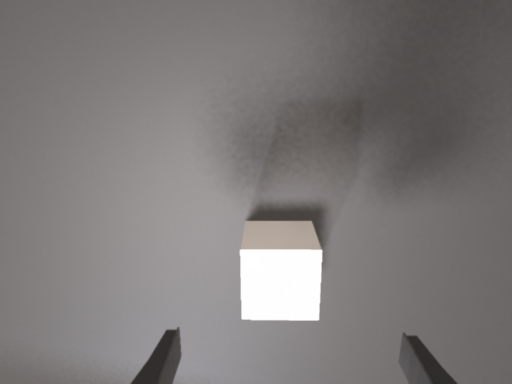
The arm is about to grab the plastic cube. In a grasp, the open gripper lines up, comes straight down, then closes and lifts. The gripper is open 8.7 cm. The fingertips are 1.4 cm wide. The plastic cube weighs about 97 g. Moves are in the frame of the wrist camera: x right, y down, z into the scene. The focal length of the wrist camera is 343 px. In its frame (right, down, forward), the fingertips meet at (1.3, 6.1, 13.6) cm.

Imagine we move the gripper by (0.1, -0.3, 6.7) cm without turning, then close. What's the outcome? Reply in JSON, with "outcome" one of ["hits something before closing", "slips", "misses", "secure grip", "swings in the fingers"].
{"outcome": "misses"}

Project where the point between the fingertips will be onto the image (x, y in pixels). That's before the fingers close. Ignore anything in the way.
(279, 289)

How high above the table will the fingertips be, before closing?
5.2 cm

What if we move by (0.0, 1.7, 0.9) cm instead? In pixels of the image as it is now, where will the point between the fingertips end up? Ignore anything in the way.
(287, 375)

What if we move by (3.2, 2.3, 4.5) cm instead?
(341, 349)

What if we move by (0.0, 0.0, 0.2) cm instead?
(288, 341)

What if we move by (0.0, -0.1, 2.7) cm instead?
(283, 317)

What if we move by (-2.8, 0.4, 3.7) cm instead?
(226, 320)

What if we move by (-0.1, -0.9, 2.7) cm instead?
(282, 300)
